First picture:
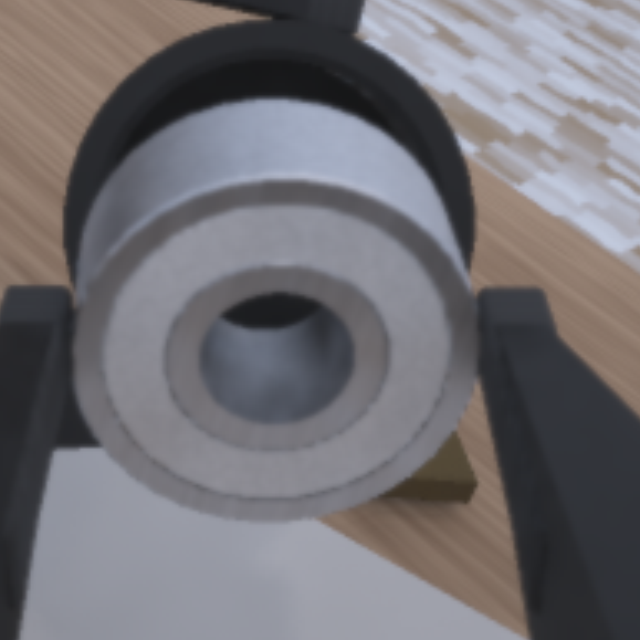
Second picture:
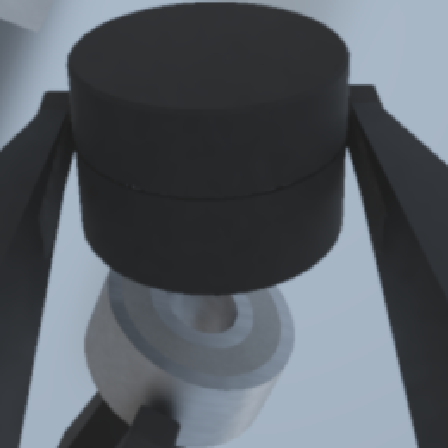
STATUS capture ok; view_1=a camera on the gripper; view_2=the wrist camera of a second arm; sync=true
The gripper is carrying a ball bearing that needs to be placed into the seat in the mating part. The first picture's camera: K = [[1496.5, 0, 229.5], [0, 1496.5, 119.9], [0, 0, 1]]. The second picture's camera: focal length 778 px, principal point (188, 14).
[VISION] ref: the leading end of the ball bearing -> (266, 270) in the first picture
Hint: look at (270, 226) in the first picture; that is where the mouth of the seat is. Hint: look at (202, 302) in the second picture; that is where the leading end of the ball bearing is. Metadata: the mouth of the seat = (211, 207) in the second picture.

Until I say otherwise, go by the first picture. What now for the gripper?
Tilt the ball bearing's rear end 21° up in the image, pivoting on its leading end. Move the ball bearing 1.5 mm right and 1.8 mm up in the image. Then guide it straight in.
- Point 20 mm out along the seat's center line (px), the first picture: (283, 253)
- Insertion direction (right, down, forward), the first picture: [-0.03, -0.06, 1.00]
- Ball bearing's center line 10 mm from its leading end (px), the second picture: (184, 340)
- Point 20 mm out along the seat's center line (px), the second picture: (214, 303)
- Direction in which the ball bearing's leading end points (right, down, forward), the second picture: [0.32, -0.85, -0.41]
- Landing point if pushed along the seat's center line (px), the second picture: (199, 211)
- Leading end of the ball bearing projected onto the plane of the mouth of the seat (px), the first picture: (256, 242)
